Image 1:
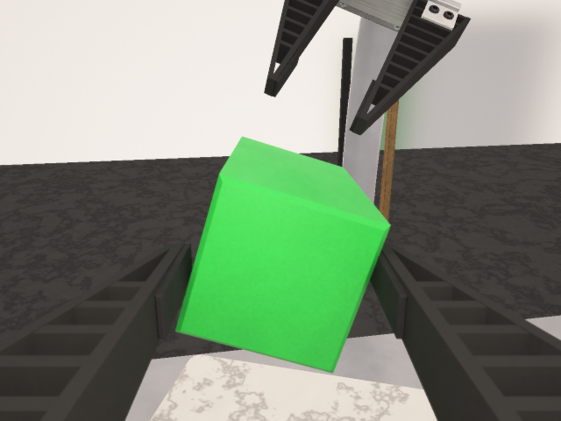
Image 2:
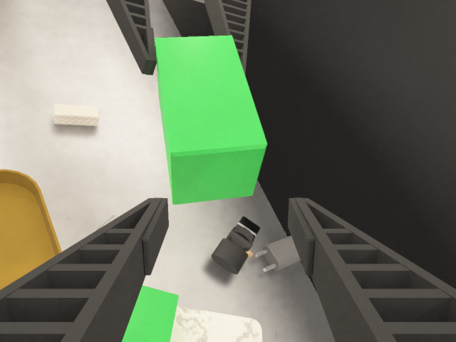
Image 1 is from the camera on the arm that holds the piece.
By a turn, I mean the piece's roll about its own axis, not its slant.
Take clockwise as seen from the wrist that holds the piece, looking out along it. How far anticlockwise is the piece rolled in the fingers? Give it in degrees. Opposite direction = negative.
-17
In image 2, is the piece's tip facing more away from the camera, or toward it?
Toward
